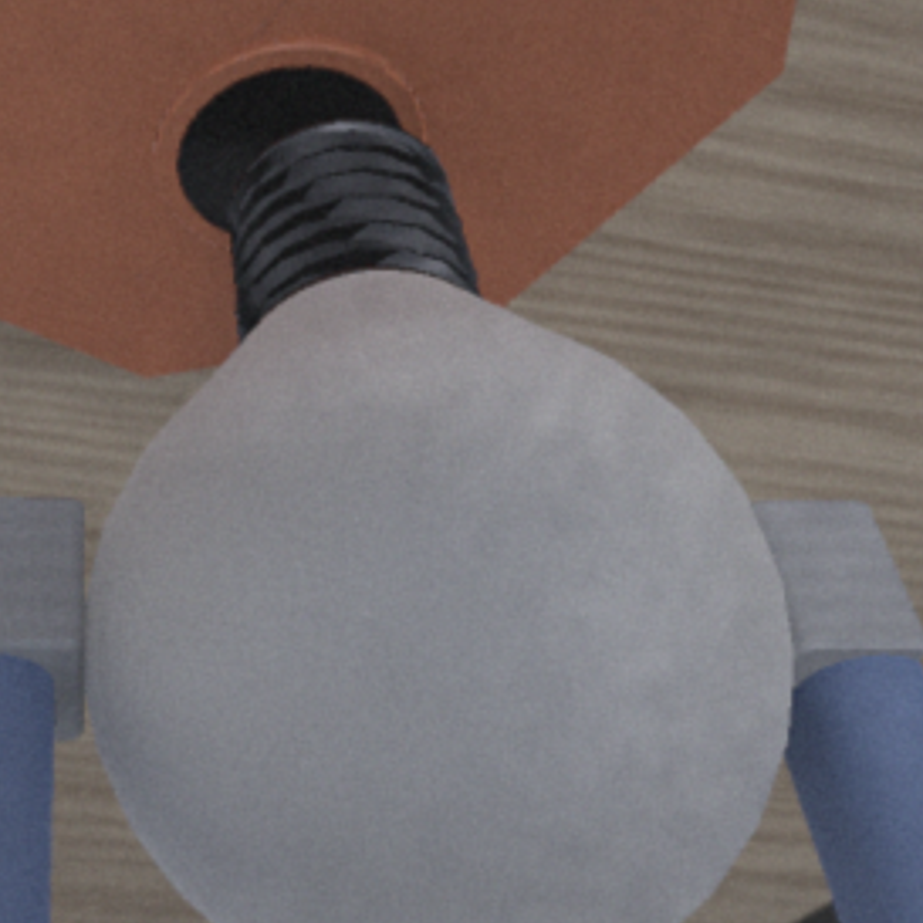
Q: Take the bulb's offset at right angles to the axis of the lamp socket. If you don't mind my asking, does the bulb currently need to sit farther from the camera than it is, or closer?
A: closer
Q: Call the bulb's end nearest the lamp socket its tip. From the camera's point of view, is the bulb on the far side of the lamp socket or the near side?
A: The far side
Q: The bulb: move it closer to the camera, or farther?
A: Closer
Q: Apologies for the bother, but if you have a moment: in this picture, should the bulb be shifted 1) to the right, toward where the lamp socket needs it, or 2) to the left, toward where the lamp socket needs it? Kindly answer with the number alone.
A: 2
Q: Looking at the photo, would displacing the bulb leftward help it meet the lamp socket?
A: Yes
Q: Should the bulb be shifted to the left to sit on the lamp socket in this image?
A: Yes
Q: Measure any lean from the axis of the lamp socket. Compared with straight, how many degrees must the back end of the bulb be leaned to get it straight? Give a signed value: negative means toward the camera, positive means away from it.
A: +3°
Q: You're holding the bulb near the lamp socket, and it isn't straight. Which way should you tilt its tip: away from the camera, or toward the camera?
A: toward
